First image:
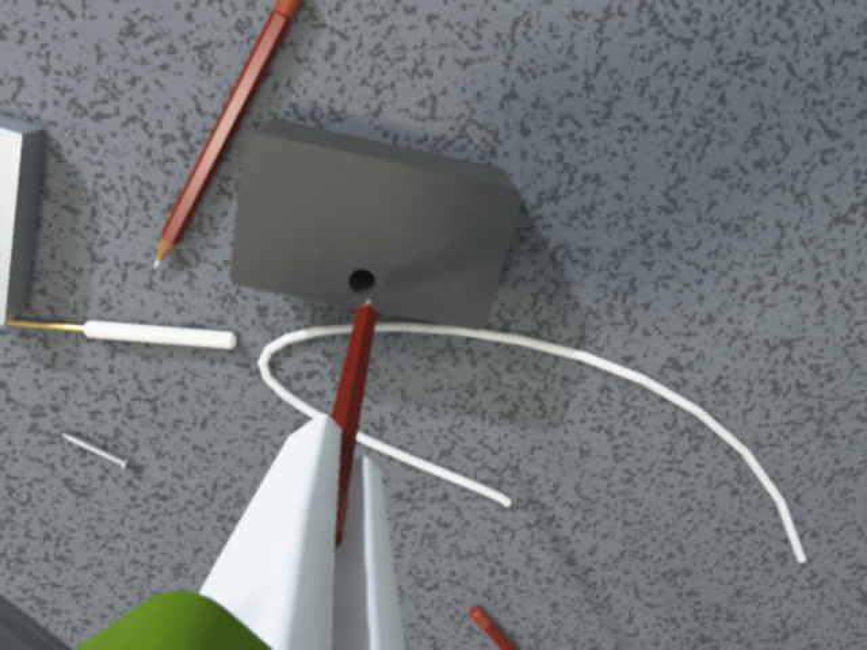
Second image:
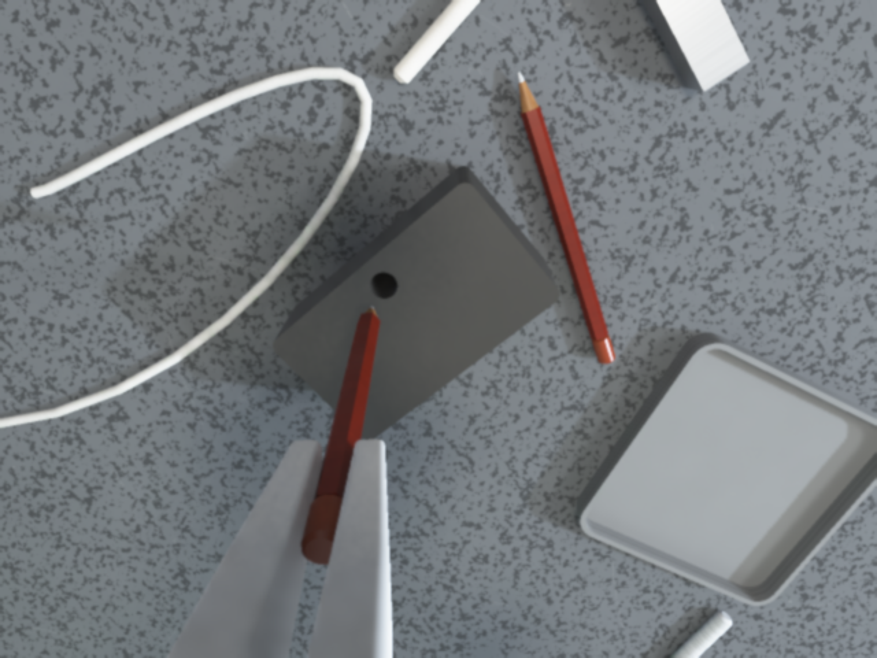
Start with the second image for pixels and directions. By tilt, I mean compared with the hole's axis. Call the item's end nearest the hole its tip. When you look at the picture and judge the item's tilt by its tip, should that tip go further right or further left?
The tip should go further right.

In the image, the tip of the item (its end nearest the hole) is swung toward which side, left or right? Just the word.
left

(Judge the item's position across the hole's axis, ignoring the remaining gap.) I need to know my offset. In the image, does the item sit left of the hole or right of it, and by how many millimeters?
Left of it, 1.9 mm

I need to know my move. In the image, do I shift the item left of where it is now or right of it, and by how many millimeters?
Right of it, 1.9 mm

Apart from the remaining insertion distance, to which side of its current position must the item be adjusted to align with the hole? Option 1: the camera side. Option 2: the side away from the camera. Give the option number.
1
